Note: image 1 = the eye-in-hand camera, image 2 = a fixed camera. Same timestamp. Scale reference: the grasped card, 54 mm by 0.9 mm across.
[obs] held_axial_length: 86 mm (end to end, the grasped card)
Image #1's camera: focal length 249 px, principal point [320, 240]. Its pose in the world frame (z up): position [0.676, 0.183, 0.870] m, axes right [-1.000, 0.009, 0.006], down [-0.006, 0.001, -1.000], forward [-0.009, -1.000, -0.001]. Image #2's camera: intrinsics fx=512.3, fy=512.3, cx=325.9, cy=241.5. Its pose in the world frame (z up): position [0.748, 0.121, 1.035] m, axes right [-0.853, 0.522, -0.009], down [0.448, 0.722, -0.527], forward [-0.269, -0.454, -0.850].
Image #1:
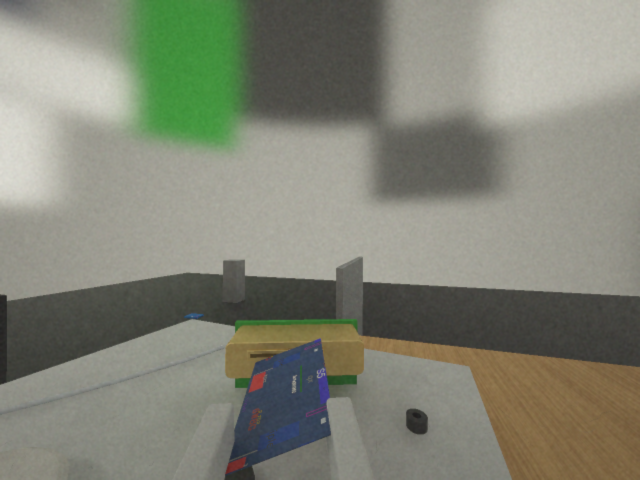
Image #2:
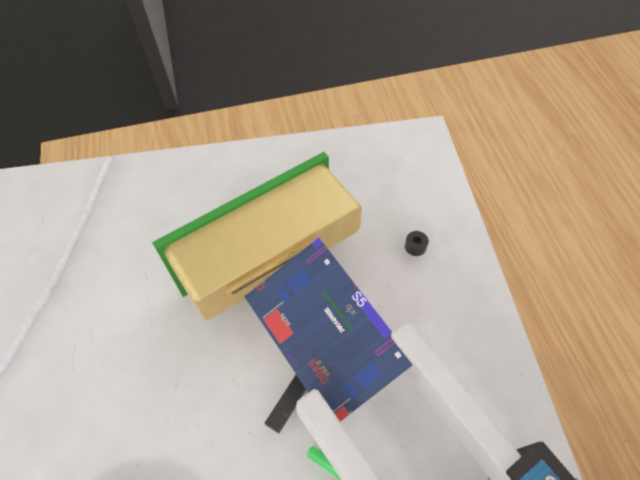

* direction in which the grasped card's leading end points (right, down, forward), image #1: [-0.07, -0.10, 0.99]
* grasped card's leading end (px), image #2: [281, 266]
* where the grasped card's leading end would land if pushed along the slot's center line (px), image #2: [277, 261]
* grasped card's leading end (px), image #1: [288, 350]
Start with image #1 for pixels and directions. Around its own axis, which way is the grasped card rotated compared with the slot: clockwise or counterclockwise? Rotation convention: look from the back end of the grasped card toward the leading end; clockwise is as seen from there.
counterclockwise
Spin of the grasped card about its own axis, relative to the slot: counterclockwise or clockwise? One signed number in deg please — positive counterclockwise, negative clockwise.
20
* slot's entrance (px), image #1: [285, 355]
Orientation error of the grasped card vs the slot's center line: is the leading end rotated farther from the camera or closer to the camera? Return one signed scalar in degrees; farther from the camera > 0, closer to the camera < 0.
-5
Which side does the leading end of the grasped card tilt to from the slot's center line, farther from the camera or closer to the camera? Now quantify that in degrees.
closer, 5 deg
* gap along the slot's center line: 4.0 mm
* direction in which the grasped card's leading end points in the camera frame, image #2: [-0.57, -0.74, 0.35]
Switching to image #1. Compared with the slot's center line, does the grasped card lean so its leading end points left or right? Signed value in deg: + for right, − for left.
-1
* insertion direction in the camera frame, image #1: [-0.06, 0.00, 1.00]
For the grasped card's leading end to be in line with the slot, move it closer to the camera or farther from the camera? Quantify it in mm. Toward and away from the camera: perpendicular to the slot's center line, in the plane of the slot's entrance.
farther, 5.7 mm
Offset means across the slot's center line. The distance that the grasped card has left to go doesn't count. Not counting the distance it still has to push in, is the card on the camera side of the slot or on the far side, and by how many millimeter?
On the camera side, 5.7 mm.
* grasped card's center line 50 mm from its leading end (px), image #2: [332, 338]
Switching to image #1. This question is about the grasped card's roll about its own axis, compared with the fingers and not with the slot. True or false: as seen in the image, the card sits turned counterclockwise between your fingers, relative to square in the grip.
True
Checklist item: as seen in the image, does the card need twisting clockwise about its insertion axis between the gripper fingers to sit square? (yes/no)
Yes
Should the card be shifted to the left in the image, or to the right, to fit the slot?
It should be shifted to the left.
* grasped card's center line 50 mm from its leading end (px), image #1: [283, 396]
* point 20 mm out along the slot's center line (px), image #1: [283, 367]
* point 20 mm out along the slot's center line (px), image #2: [293, 294]
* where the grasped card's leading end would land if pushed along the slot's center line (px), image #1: [288, 348]
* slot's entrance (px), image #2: [275, 268]
